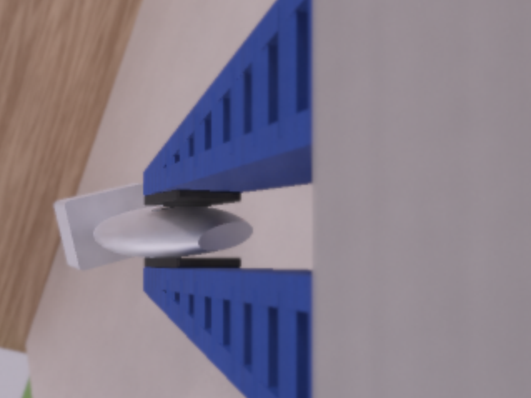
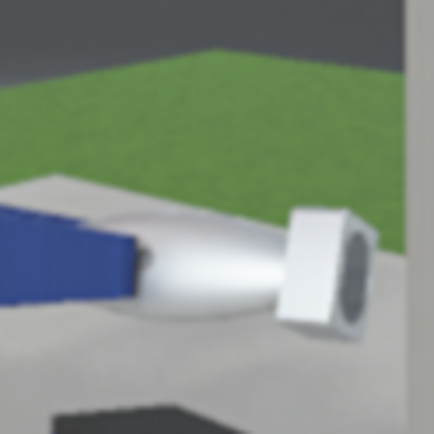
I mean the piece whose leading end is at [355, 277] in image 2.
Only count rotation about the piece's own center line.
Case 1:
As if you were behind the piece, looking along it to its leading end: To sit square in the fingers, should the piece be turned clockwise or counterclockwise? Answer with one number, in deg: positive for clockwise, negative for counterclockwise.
15

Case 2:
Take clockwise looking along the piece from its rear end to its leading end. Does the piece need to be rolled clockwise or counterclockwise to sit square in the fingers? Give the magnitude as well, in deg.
15 degrees clockwise
